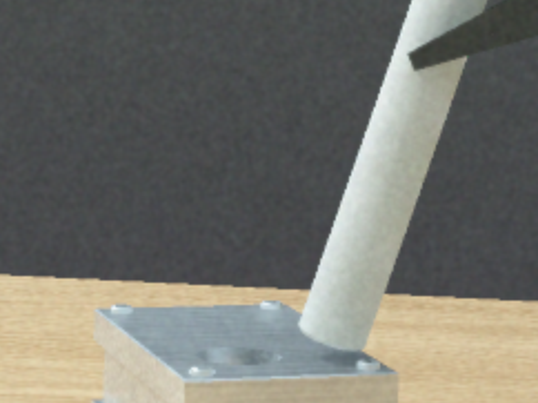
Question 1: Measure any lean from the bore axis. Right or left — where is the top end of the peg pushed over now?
It is pushed over to the right.
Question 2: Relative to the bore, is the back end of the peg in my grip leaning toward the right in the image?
Yes
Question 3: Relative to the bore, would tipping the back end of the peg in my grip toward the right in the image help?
No
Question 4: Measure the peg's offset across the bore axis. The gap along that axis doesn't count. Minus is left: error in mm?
21.0 mm
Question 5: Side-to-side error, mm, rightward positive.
21.0 mm
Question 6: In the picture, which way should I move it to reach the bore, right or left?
left
